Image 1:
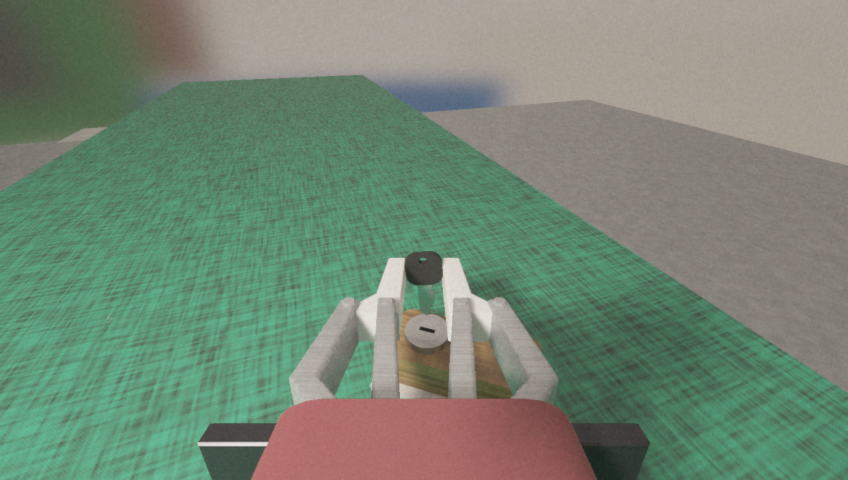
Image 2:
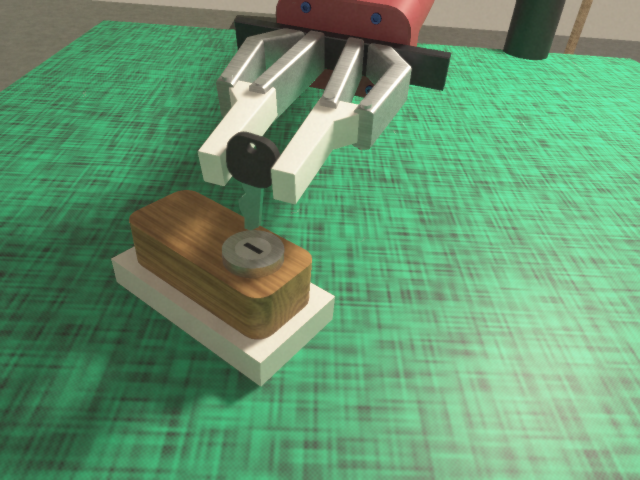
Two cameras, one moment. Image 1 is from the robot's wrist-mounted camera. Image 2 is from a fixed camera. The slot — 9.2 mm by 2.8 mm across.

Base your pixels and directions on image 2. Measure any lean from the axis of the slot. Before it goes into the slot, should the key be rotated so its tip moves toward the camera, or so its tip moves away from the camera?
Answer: It should be rotated so its tip moves toward the camera.
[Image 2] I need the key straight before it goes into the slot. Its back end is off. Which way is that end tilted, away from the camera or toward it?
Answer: Toward the camera.
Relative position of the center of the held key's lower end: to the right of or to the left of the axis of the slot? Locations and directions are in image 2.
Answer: left
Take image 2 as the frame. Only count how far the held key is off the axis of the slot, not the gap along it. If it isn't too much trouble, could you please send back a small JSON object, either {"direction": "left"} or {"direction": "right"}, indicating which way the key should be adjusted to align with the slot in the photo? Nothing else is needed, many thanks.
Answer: {"direction": "right"}
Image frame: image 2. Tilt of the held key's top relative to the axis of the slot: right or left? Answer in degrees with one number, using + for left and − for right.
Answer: -4
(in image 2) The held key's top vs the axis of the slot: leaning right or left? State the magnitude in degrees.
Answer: right, 4 degrees
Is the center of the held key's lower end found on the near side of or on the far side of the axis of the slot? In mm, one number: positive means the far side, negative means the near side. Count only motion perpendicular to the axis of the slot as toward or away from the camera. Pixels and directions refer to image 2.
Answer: -1.5
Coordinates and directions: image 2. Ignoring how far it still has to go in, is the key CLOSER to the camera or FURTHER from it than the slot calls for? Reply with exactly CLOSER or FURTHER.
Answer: CLOSER
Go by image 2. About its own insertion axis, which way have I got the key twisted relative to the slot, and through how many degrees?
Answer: Counterclockwise, through 18 degrees.
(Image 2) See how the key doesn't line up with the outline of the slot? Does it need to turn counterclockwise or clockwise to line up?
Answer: clockwise
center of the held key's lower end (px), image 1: [428, 313]
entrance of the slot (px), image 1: [427, 329]
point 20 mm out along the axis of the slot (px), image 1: [427, 304]
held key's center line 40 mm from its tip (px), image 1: [422, 253]
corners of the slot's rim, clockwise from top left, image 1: [420, 326], [435, 330], [434, 333], [418, 329]
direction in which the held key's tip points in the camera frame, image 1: [0.08, 0.85, 0.52]
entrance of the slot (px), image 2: [253, 248]
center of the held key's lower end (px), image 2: [249, 227]
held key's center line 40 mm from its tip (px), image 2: [253, 137]
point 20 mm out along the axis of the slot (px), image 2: [252, 207]
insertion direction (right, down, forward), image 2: [-0.07, 0.80, 0.60]
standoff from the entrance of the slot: 11.5 mm
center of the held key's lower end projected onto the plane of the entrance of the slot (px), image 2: [249, 250]
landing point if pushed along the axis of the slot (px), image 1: [428, 327]
